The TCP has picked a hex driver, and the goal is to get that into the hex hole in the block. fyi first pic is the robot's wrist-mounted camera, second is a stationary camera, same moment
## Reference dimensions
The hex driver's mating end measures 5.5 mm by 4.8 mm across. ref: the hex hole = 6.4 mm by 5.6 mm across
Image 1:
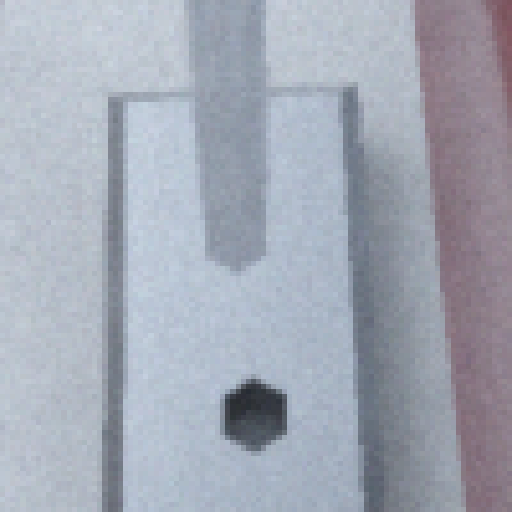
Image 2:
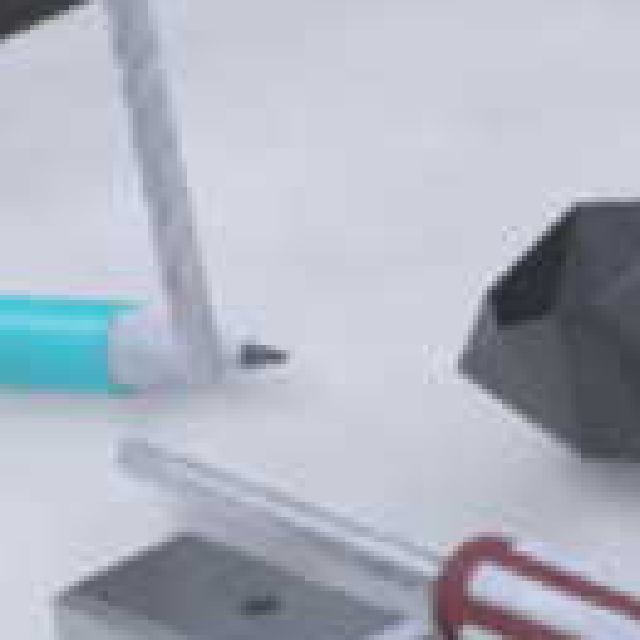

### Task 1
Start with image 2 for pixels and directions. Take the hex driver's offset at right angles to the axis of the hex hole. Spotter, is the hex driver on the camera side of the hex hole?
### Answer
No
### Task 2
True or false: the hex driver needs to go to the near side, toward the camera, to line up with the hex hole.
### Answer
True
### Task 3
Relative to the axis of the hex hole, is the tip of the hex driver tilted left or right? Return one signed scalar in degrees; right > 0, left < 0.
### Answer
0
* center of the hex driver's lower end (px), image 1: (236, 240)
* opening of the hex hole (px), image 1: (254, 415)
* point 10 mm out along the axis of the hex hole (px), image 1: (251, 369)
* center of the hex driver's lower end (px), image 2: (204, 383)
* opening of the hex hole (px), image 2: (260, 606)
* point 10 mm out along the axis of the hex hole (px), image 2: (246, 537)
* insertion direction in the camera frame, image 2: [0.17, 0.89, 0.43]
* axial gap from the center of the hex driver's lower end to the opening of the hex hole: 32 mm
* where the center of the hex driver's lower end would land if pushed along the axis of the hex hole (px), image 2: (249, 605)
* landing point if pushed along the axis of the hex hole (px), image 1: (245, 396)
